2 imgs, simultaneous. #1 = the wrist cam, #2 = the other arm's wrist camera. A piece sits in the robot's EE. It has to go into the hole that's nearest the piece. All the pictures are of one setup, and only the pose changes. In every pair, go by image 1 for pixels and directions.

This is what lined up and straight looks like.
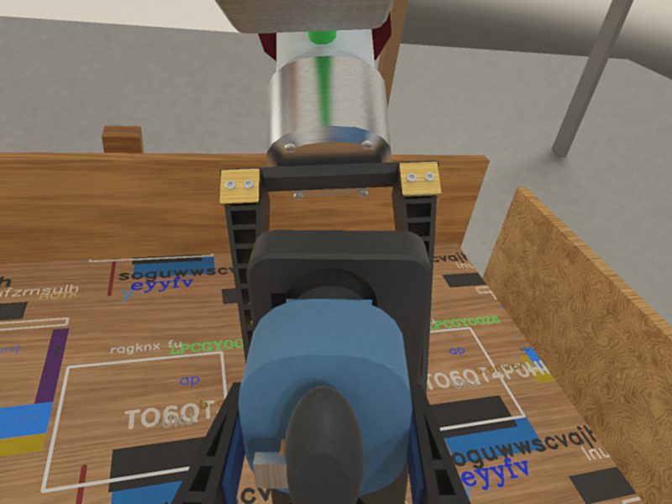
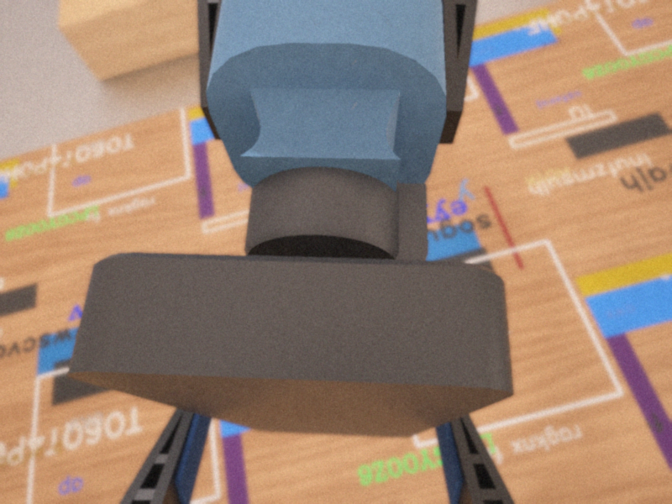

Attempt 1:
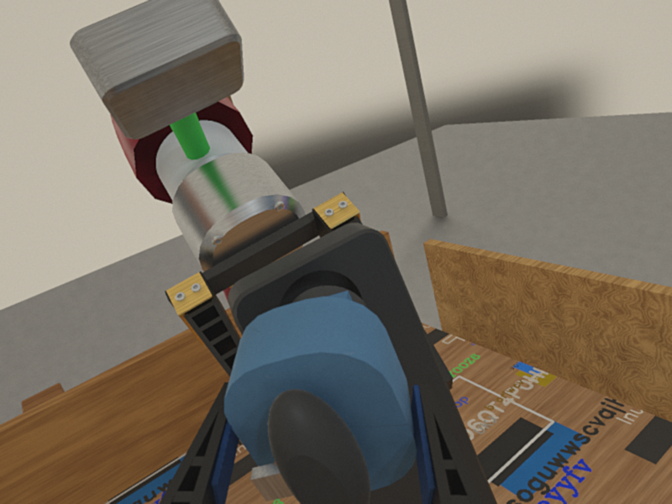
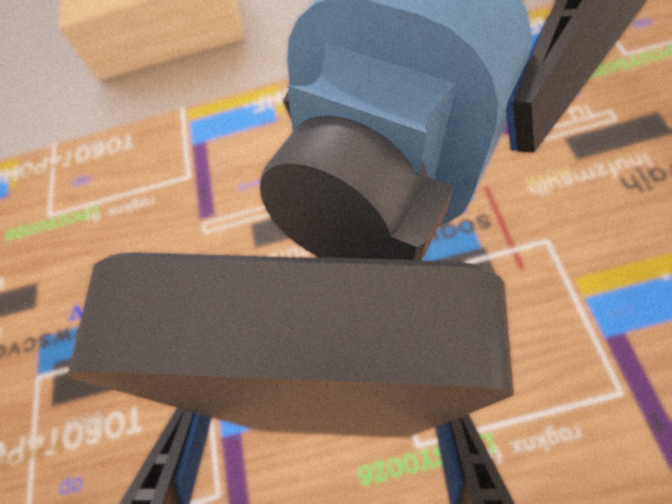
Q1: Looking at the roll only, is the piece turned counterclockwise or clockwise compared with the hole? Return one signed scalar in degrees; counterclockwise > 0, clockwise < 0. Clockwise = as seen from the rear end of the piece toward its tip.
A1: -1
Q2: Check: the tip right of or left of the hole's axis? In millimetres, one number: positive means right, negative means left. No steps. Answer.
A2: -1.2
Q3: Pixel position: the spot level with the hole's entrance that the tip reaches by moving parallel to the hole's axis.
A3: (318, 306)

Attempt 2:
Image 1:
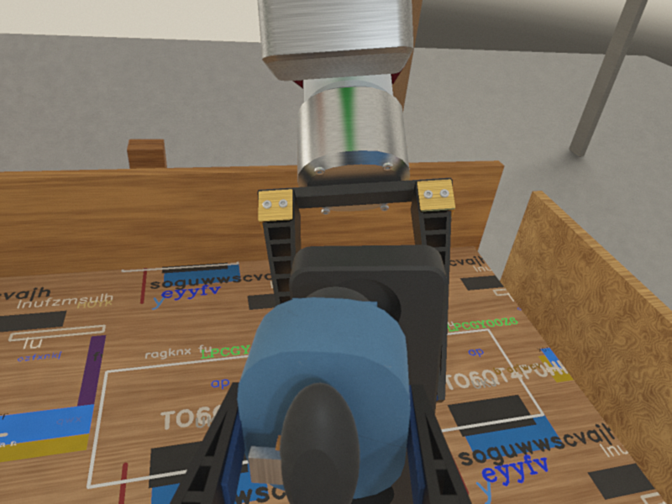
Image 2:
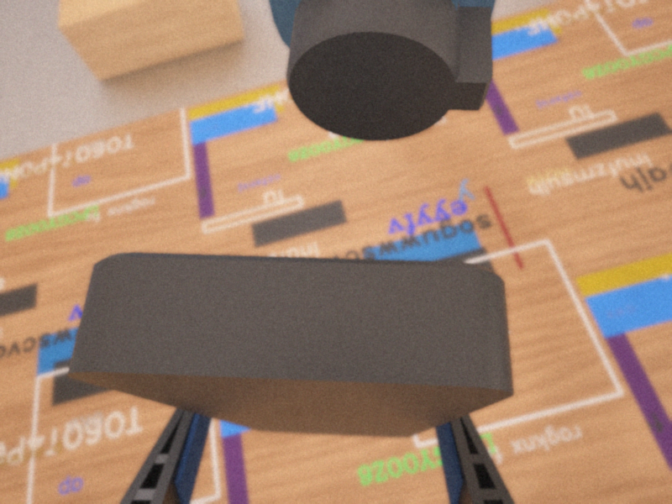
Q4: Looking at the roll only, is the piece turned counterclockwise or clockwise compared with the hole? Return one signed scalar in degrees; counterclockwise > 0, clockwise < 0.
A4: -2
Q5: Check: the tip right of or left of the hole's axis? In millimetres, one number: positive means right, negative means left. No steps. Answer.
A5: -8.1
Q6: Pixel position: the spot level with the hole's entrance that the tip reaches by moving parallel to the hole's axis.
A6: (340, 272)

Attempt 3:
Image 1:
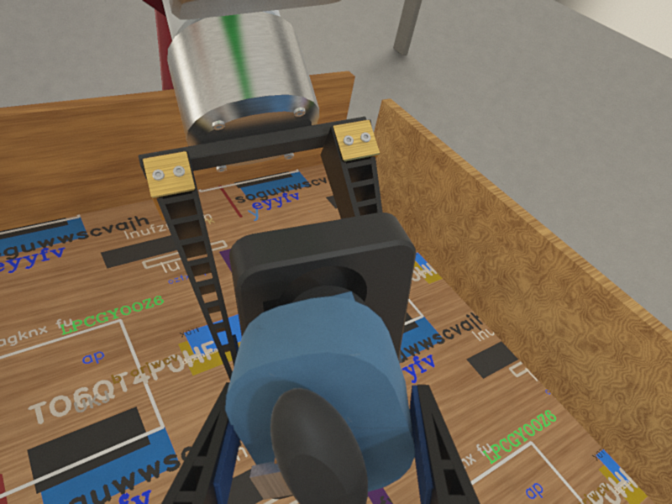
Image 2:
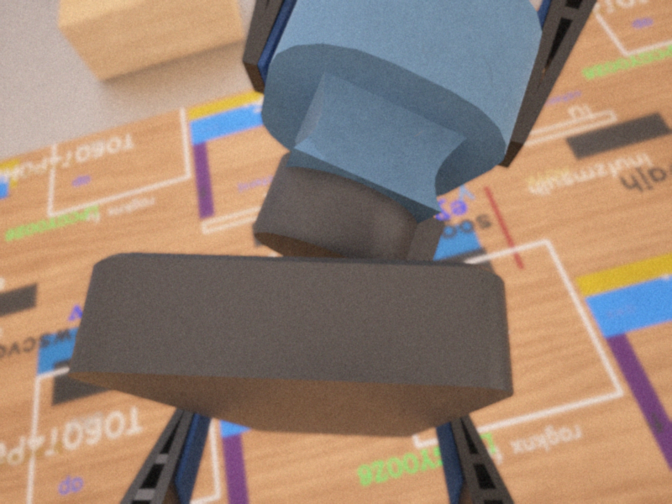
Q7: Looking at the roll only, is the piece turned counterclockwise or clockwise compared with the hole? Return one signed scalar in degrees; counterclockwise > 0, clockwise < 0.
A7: 17
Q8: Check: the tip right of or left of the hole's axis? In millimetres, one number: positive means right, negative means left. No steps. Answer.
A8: -0.3
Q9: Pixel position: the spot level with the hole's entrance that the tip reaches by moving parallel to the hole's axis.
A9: (323, 303)

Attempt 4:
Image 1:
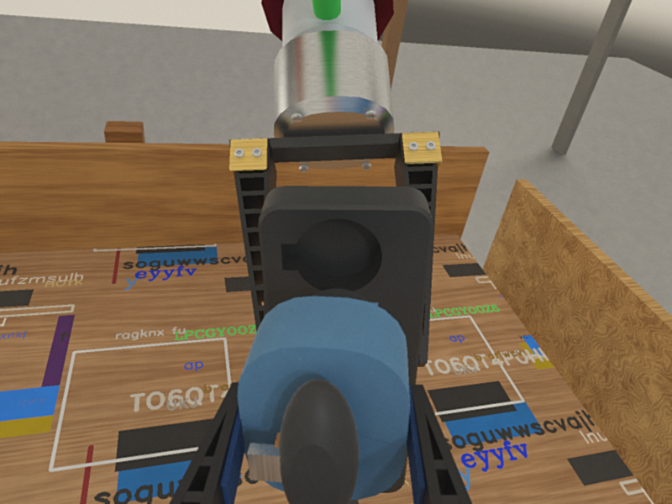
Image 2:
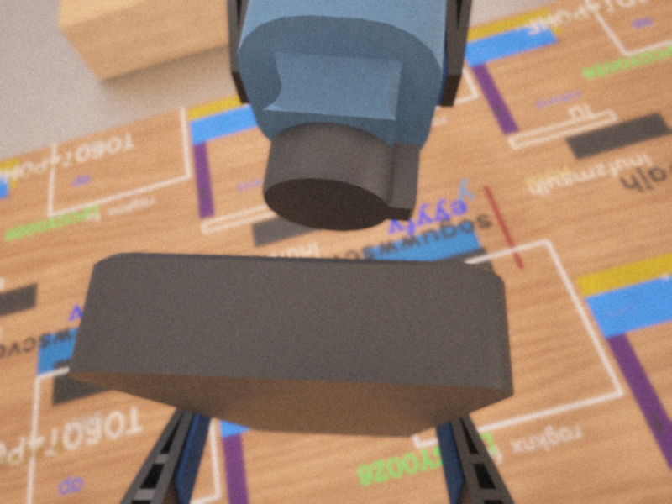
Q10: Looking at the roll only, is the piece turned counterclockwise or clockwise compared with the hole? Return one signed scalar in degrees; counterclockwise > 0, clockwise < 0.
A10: 0
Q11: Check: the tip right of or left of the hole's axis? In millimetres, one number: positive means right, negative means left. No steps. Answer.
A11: 0.8
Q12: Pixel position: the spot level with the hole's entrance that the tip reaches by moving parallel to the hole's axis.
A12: (339, 282)

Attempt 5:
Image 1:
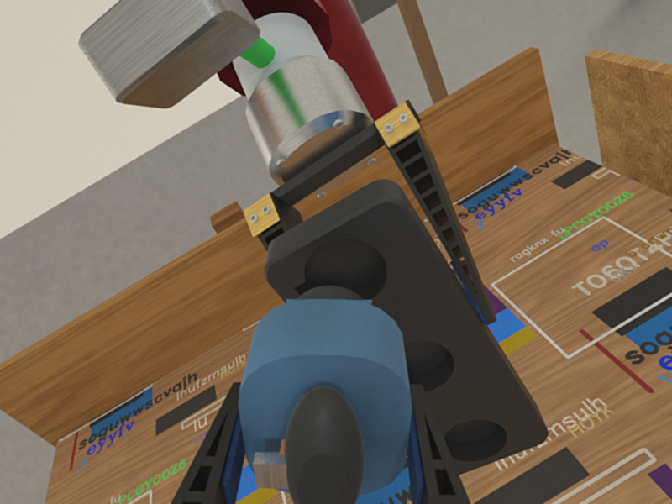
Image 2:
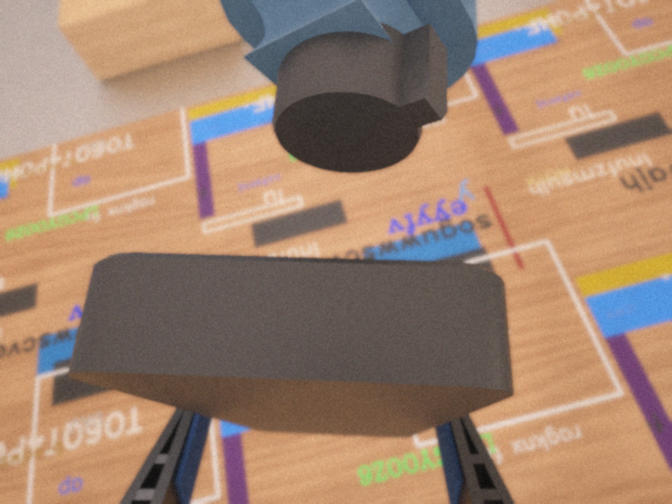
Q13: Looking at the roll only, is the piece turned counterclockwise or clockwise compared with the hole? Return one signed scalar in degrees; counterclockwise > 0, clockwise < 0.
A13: -33
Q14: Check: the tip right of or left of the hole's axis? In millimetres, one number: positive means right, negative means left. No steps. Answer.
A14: -5.6
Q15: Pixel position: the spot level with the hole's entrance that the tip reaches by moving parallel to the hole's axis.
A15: (330, 268)
